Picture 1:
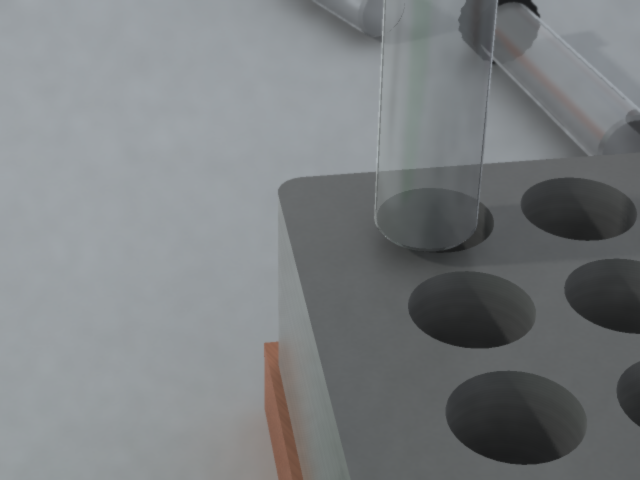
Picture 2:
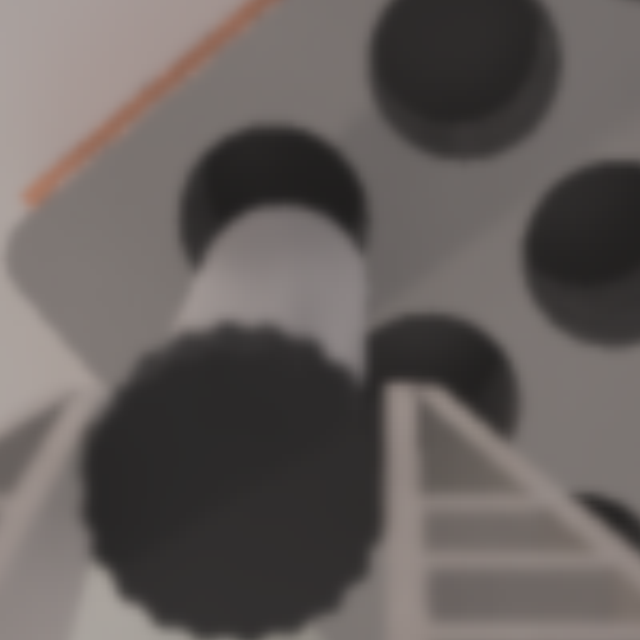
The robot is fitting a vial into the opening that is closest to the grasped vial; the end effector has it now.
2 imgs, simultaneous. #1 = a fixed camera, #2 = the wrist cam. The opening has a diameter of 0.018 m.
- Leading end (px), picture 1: (425, 225)
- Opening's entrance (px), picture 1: (435, 219)
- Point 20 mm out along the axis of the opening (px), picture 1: (443, 104)
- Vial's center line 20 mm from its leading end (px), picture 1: (433, 107)
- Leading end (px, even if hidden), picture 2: (284, 286)
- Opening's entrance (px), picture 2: (273, 220)
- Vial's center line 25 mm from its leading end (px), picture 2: (270, 343)
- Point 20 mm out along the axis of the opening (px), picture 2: (262, 257)
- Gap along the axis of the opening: 2.6 mm
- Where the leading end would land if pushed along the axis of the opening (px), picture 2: (285, 281)
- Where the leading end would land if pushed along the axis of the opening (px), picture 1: (424, 239)
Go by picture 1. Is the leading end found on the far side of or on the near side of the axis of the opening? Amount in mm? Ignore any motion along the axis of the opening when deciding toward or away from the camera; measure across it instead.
5.7 mm to the near side
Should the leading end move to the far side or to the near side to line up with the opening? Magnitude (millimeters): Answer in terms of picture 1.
5.7 mm to the far side
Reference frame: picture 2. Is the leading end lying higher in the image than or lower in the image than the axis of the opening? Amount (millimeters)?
5.8 mm lower
